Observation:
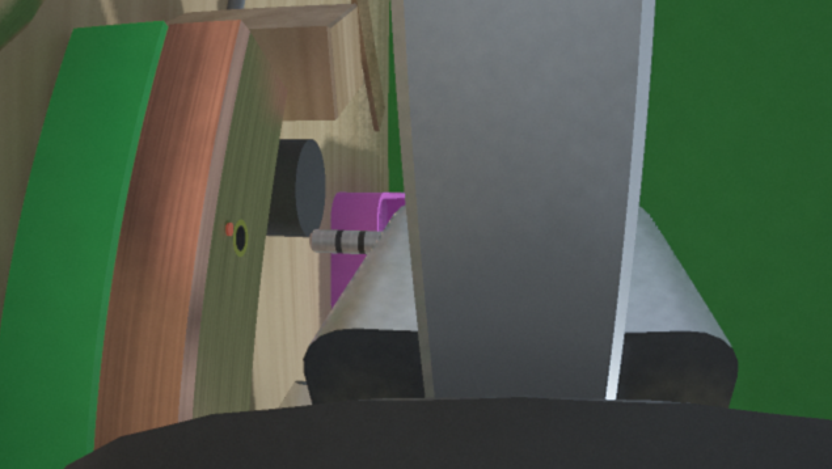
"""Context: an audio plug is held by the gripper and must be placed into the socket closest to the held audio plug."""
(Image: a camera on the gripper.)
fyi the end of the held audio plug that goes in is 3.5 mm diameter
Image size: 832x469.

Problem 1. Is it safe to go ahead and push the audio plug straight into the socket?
Yes. It's lined up and straight, so slide it straight in.

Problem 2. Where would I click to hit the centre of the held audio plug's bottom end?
[311, 240]

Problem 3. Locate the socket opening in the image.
[240, 238]

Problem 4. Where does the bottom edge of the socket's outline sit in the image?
[240, 251]

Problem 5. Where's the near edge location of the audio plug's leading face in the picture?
[309, 240]

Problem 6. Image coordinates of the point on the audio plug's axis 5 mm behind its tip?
[343, 241]

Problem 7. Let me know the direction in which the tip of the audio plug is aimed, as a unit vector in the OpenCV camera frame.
[-1.00, -0.01, 0.04]

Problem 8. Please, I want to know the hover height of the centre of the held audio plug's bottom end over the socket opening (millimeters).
12 mm

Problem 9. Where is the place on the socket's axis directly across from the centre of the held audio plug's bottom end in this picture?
[311, 241]

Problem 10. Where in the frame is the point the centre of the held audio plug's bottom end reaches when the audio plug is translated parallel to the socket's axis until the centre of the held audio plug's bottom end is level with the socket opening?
[240, 237]

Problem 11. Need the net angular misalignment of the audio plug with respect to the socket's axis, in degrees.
1°
